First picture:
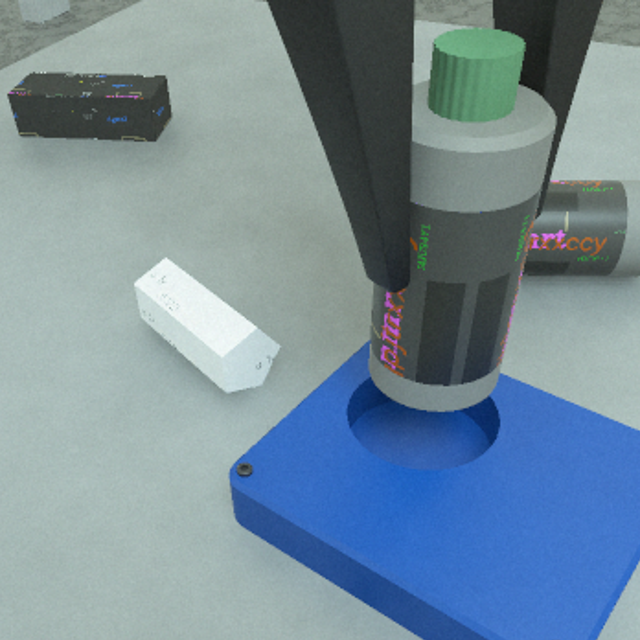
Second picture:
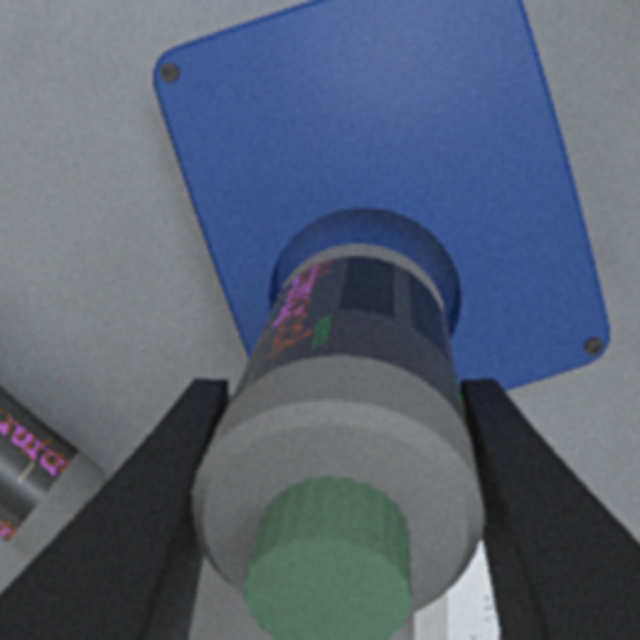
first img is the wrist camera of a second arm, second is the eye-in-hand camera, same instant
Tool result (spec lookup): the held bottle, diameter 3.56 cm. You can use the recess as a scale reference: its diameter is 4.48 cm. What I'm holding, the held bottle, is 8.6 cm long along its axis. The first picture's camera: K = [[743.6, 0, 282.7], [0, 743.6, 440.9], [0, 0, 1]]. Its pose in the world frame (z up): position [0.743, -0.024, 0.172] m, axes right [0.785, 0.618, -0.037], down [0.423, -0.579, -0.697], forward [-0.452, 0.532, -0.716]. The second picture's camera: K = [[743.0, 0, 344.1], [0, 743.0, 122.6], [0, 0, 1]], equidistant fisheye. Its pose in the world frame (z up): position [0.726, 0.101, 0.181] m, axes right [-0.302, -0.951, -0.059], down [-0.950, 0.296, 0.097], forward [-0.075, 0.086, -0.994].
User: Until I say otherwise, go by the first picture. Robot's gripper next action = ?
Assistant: It's lined up and straight, so slide it straight in.
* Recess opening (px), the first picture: (422, 414)
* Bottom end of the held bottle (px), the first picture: (432, 372)
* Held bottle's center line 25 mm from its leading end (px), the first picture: (442, 298)
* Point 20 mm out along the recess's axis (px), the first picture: (429, 362)
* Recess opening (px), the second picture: (364, 301)
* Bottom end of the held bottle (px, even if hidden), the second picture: (359, 322)
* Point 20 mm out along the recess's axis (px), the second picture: (361, 333)
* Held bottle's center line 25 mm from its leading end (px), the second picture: (353, 371)
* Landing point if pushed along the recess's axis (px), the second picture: (362, 297)
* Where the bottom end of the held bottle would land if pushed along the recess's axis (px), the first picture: (426, 415)
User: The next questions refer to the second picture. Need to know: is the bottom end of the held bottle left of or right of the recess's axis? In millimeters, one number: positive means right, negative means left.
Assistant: -0.6
